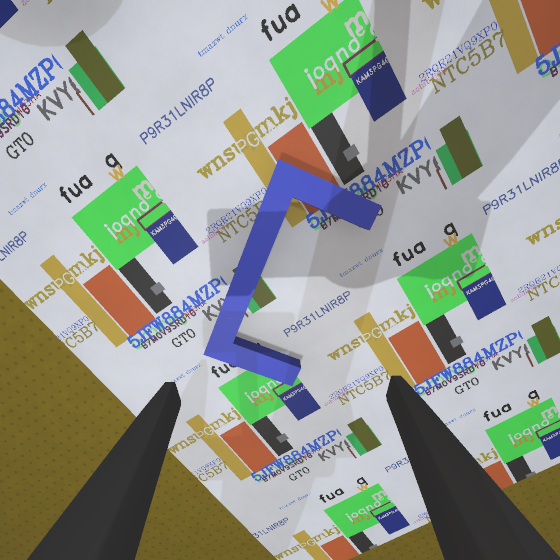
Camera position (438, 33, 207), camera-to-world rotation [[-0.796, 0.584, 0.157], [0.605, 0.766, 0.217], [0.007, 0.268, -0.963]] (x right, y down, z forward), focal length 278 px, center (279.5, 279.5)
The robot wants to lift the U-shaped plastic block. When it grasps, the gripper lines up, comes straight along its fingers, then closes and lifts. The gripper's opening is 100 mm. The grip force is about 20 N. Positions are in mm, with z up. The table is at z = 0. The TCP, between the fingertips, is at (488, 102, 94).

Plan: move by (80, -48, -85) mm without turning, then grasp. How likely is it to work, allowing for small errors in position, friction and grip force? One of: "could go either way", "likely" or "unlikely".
unlikely

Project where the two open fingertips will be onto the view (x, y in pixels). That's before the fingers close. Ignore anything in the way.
(98, 331) and (226, 328)

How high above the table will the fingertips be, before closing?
9 mm

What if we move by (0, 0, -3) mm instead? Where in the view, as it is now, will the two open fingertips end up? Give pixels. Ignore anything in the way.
(180, 387) and (386, 382)

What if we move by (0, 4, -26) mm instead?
(199, 367) and (374, 362)

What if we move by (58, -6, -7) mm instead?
(94, 432) and (282, 427)

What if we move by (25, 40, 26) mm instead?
(178, 523) and (410, 516)
